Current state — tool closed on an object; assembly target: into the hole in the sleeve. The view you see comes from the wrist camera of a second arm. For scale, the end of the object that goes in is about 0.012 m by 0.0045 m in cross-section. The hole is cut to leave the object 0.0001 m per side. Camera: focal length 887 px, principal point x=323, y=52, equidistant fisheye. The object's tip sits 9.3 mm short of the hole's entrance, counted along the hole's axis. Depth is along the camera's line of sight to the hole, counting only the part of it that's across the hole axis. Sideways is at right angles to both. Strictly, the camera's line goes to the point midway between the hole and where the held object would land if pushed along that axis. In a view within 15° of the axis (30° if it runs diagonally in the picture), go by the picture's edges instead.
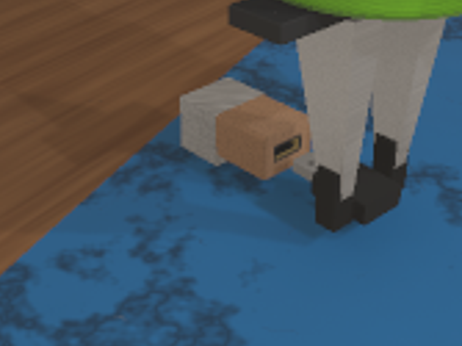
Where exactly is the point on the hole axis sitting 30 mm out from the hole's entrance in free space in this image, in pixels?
x=352, y=180
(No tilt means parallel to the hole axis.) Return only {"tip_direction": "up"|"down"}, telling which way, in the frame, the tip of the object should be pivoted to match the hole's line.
{"tip_direction": "down"}
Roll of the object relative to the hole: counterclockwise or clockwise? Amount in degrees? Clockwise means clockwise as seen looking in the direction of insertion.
Can't tell exactly from this view: probably between 16° clockwise and 17° counterclockwise. A closer look or another angle would help.
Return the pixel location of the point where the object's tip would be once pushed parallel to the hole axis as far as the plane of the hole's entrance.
x=285, y=149
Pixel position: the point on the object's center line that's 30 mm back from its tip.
x=369, y=197
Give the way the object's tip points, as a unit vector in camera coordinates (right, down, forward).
[-0.72, -0.35, 0.60]
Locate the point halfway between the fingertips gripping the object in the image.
x=361, y=204
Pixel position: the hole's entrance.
x=287, y=148
